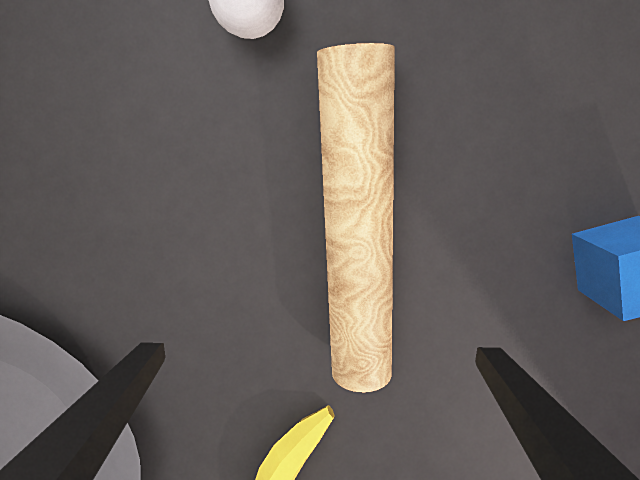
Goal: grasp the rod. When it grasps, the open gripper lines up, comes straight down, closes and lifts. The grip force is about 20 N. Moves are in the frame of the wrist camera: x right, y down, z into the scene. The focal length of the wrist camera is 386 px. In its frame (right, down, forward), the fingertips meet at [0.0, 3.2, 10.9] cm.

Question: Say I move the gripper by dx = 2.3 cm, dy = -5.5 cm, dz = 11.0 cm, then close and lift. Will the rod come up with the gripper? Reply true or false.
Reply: true

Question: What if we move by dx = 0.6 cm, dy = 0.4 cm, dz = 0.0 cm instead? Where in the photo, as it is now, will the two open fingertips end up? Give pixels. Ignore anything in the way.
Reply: [184, 364] and [495, 369]

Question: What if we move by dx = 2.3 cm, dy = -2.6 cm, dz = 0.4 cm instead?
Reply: [248, 256] and [548, 260]

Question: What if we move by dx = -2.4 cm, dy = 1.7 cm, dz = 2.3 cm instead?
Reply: [121, 381] and [379, 385]

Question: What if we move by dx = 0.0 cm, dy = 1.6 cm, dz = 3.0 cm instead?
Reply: [198, 369] and [442, 373]
